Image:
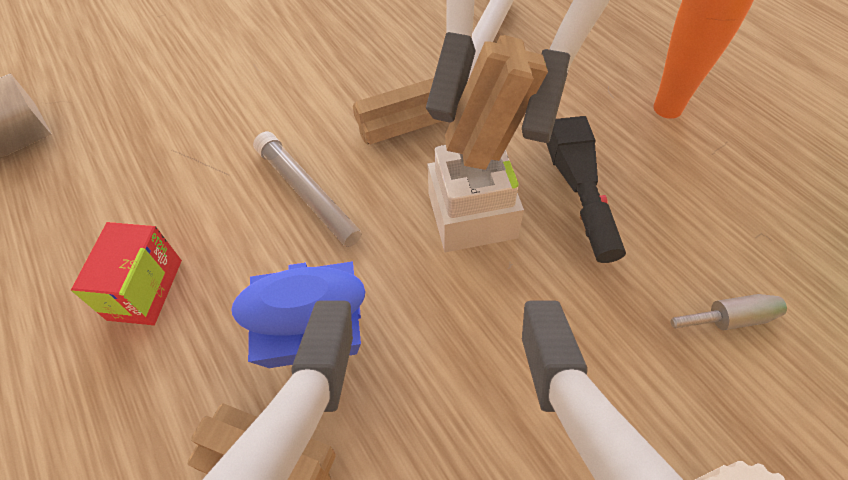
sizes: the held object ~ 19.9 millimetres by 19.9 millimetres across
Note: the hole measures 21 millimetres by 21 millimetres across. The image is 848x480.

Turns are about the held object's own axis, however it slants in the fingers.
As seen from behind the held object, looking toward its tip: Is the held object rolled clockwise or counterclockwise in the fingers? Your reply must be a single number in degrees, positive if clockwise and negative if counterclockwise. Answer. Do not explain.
-23
